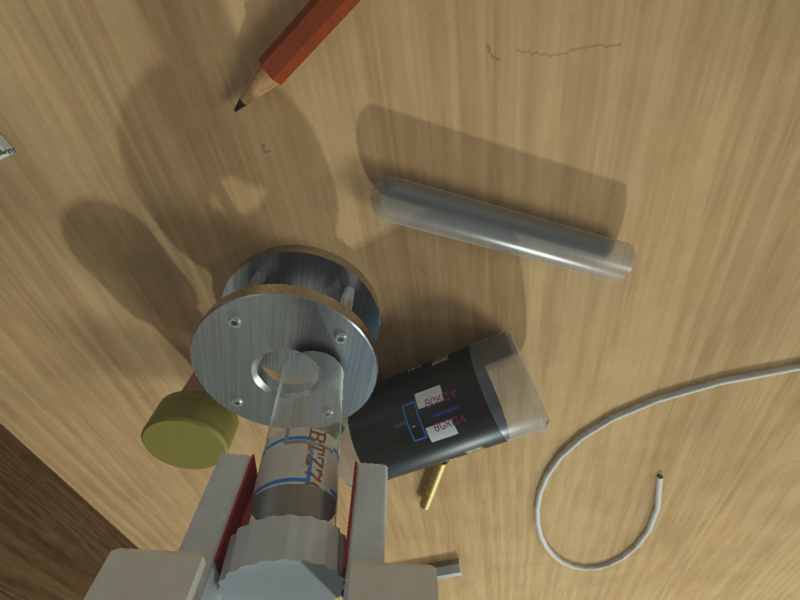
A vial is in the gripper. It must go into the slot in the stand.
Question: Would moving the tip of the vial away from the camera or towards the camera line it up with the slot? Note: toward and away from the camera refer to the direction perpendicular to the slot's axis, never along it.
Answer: Away
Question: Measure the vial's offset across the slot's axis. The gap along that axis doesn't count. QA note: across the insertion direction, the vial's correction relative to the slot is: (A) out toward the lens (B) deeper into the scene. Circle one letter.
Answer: B
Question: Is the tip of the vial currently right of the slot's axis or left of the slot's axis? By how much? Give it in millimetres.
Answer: Right, 9.8 mm
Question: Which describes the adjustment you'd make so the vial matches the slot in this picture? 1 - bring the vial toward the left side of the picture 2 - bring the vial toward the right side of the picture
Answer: 1
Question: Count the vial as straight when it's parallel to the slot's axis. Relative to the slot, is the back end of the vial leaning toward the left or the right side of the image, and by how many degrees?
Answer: Toward the right side, 4 degrees
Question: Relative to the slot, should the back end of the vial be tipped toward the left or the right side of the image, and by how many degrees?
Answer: Toward the left side, 4 degrees
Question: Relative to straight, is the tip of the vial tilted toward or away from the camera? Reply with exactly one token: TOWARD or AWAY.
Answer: AWAY
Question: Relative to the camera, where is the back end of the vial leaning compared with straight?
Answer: Toward the camera
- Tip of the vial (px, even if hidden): [313, 372]
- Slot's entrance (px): [286, 374]
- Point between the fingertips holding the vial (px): [305, 475]
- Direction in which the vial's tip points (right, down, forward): [-0.09, -0.54, 0.84]
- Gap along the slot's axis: 2.2 mm
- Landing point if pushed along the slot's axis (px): [314, 368]
